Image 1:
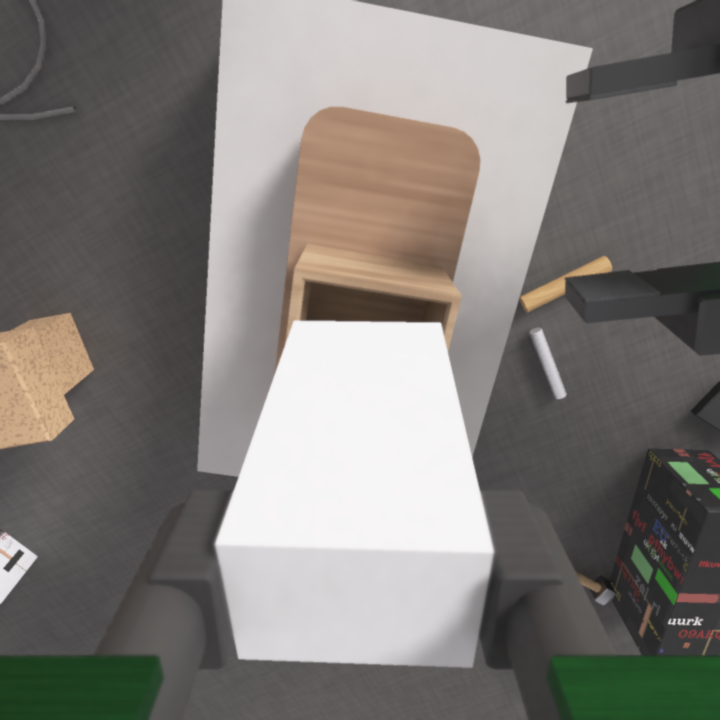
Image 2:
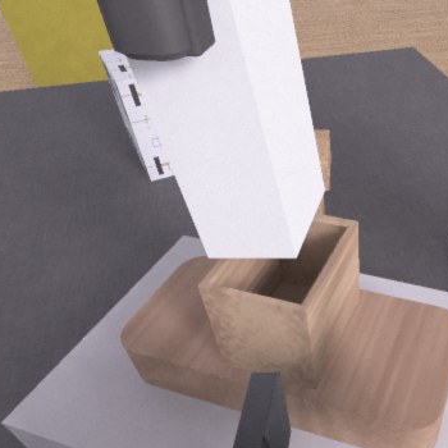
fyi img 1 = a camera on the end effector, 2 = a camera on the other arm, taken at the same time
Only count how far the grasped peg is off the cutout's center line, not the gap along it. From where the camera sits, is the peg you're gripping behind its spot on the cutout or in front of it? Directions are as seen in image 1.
Behind
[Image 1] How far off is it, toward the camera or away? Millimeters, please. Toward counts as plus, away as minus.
-3 mm
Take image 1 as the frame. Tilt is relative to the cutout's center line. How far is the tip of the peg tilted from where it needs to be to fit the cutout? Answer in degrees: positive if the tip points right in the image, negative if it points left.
+2°
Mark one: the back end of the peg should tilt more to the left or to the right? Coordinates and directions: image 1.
right
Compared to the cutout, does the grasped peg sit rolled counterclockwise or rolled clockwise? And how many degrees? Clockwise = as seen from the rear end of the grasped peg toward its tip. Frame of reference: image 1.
Counterclockwise, 9 deg
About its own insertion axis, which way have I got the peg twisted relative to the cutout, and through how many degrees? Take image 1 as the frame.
Counterclockwise, through 9 degrees.
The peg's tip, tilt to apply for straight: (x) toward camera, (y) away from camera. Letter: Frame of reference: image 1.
y
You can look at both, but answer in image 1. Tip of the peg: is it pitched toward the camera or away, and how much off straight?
Toward, 7°
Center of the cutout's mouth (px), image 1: (367, 342)
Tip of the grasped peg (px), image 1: (366, 367)
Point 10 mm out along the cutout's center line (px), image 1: (368, 354)
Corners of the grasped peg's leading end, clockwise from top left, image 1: (294, 321), (440, 323), (433, 409), (300, 406)
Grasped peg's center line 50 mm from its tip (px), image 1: (360, 488)
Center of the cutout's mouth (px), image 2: (283, 251)
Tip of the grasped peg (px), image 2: (270, 221)
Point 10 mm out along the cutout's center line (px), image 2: (280, 228)
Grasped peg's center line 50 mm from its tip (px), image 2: (225, 61)
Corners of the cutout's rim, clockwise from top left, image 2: (270, 210), (346, 224), (300, 302), (212, 281)
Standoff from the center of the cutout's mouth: 12 mm
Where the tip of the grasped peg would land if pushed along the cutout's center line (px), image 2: (275, 249)
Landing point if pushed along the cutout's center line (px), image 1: (366, 351)
